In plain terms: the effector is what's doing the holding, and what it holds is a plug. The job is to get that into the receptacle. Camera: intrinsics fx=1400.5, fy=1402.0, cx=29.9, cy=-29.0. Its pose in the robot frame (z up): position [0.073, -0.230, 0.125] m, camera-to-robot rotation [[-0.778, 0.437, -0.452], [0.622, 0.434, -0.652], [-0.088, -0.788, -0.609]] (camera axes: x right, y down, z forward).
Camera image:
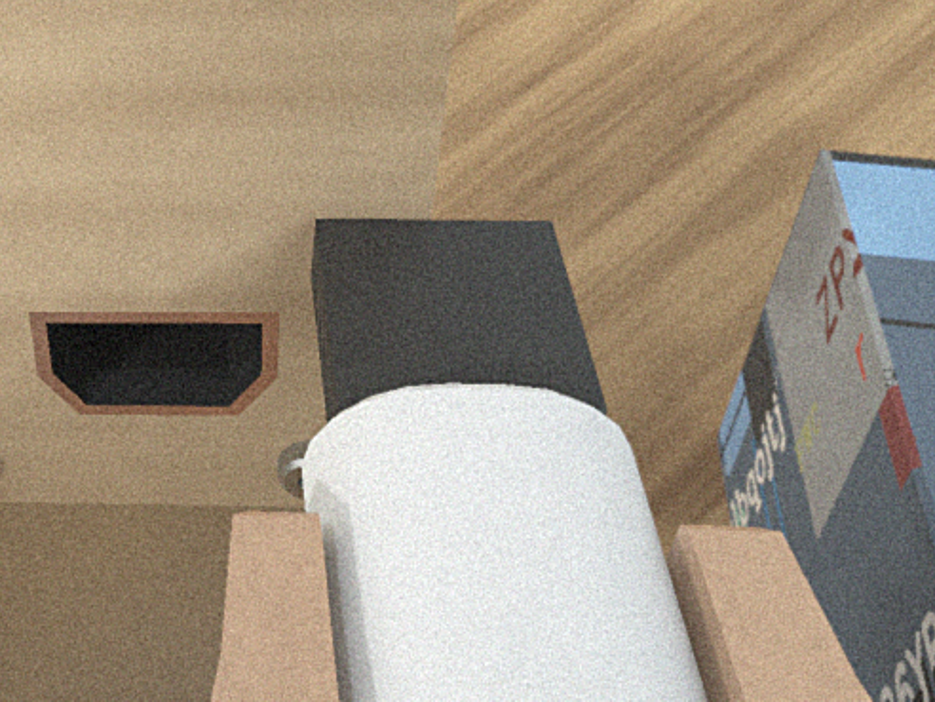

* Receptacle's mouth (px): [155, 365]
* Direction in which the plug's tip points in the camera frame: [0.07, -0.61, 0.79]
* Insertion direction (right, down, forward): [0.07, -0.61, 0.79]
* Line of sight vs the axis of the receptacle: 54°
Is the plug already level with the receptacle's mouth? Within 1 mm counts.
Yes
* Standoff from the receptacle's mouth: 0.2 mm
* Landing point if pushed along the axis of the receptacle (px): [423, 262]
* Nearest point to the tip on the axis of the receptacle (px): [155, 367]
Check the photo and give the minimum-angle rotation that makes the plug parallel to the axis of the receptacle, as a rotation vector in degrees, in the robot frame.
[0, 0, 0]
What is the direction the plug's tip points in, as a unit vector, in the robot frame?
[-0.68, -0.73, 0.00]
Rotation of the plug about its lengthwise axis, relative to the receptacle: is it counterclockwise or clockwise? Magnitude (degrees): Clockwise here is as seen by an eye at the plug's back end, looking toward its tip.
Clockwise, 1°
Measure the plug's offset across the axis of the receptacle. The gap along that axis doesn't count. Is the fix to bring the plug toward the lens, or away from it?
Away from the lens, 8.5 mm.
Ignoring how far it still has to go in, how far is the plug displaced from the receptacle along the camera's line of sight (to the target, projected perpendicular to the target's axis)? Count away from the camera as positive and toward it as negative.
-8.5 mm
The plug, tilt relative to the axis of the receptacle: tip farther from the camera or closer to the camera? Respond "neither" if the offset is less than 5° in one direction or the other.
neither
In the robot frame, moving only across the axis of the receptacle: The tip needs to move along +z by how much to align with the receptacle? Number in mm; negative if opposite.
-9.8
